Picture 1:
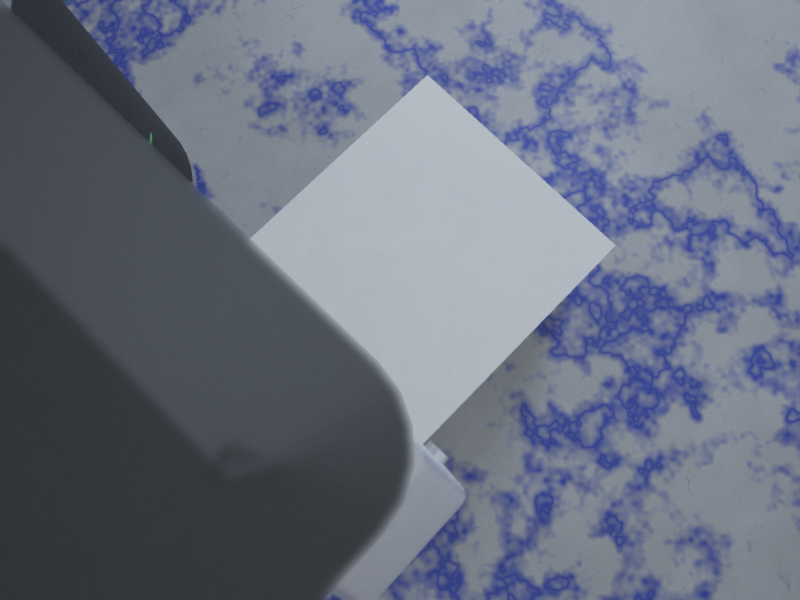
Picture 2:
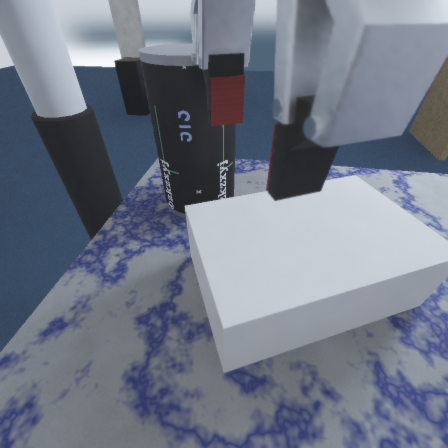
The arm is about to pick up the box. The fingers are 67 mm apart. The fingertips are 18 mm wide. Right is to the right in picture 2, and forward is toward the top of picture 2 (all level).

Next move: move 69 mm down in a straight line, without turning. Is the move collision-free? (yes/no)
no
